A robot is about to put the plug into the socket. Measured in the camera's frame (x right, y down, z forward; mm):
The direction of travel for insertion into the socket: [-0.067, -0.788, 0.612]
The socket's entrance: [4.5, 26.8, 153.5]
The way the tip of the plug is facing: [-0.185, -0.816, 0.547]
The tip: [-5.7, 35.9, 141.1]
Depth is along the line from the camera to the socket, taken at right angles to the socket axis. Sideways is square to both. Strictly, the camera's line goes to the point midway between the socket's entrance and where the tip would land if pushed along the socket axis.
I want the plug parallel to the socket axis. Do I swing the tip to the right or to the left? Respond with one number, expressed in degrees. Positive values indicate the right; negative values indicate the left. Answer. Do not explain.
7
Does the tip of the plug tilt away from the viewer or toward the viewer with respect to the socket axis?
toward
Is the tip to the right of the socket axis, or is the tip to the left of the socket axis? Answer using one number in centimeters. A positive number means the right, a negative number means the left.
-1.1
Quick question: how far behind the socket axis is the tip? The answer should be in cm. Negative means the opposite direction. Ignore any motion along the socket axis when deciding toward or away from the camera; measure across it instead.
-0.5
